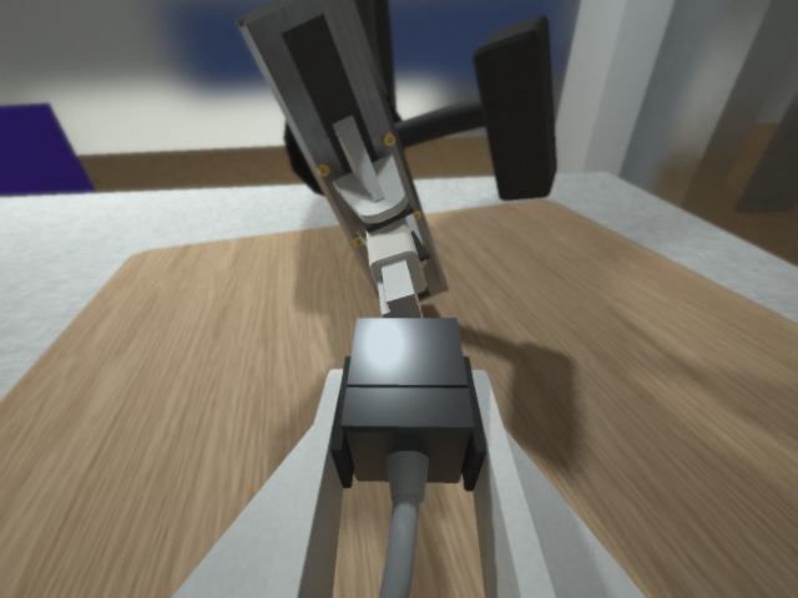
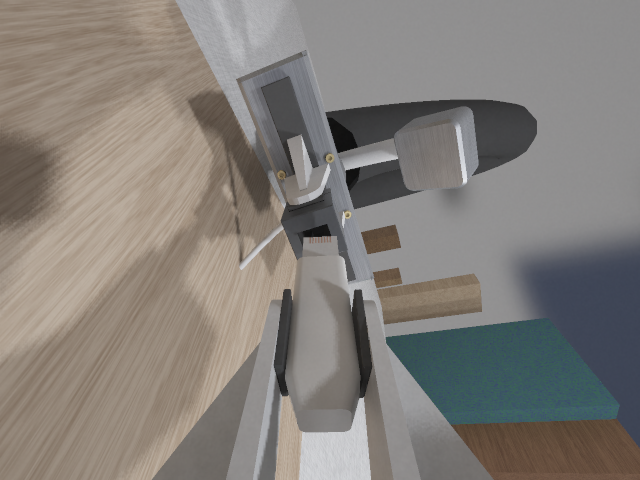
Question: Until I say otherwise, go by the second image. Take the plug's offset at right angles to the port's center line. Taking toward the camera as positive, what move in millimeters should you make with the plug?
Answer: -0.8 mm

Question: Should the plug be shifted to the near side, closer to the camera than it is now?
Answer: No

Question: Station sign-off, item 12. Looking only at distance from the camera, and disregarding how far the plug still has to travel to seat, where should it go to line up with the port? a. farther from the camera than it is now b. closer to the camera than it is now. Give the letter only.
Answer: a

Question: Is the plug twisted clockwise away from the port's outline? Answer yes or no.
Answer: Yes

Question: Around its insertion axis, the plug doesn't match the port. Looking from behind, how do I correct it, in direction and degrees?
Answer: Counter-clockwise by 15°

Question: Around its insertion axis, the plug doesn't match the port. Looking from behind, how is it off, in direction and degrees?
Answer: Clockwise by 15°

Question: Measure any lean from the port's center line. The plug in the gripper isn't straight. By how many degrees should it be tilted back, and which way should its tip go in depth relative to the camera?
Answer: 8°, tip away from the camera

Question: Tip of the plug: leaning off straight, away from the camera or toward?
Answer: Toward

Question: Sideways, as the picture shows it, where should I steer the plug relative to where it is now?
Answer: Further left

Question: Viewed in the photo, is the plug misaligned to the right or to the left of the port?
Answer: Right
